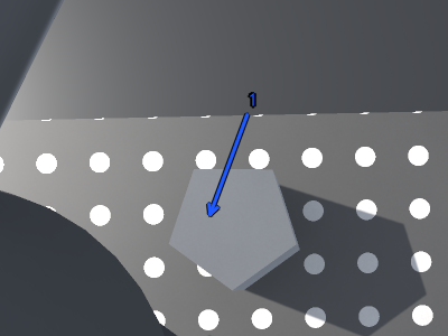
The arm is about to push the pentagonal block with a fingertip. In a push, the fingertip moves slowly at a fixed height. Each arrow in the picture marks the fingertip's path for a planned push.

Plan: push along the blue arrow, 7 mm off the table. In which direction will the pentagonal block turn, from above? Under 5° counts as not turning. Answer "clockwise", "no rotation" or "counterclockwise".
counterclockwise
